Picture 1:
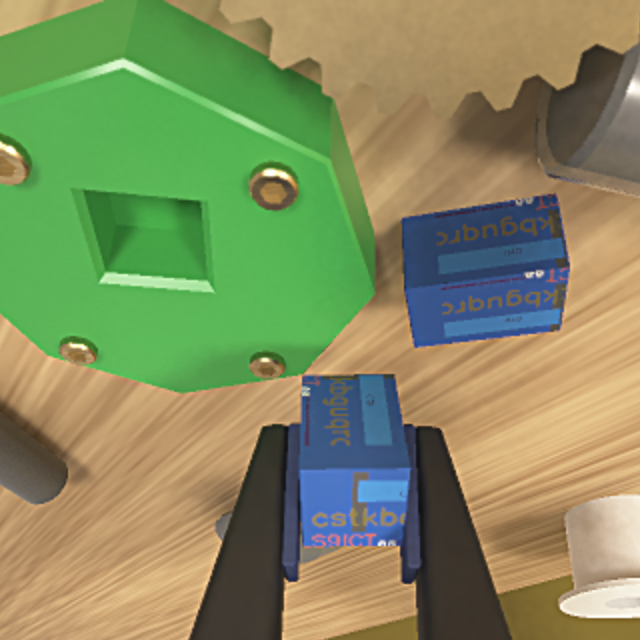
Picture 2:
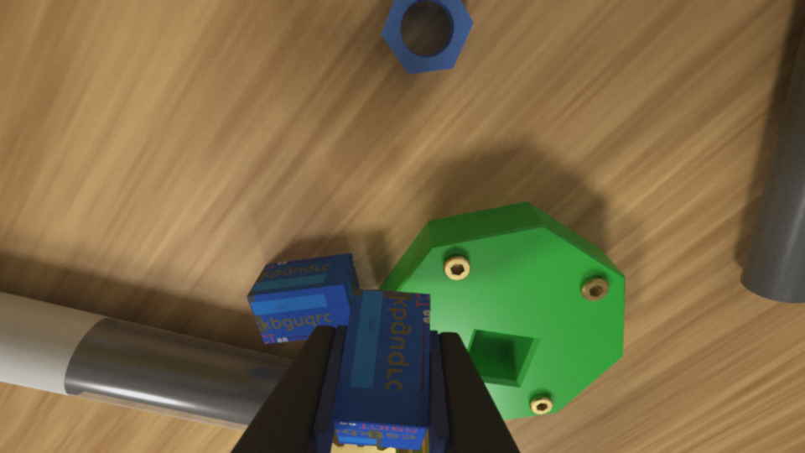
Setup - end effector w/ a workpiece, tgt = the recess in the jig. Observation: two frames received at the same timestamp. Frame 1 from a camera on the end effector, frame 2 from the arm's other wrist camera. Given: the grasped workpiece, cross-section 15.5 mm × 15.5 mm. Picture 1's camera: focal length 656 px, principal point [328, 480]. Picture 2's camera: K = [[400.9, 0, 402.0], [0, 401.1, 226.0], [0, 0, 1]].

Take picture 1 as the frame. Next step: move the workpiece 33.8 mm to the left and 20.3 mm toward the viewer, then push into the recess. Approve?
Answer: No. Tilt the workpiece's back end 24 degrees away from the viewer, pivoting on its tip. Twist it 6 degrees clockwise, as seen from its back end. Then make that move, and slide it straight in.
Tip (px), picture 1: [347, 411]
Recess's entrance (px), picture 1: [149, 245]
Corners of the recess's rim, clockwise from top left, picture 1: [81, 195], [200, 207], [207, 287], [104, 278]
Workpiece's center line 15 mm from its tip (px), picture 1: [351, 466]
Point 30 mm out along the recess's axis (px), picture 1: [118, 418]
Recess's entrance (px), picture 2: [498, 359]
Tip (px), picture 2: [391, 309]
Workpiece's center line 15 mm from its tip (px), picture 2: [384, 378]
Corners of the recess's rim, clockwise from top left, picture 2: [477, 332], [535, 340], [517, 384], [462, 376]
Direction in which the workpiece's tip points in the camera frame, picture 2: [0.06, -0.76, 0.65]
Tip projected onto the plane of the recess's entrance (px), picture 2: [393, 275]
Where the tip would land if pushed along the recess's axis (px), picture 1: [348, 349]
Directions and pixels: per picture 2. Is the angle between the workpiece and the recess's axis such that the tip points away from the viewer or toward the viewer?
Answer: Toward
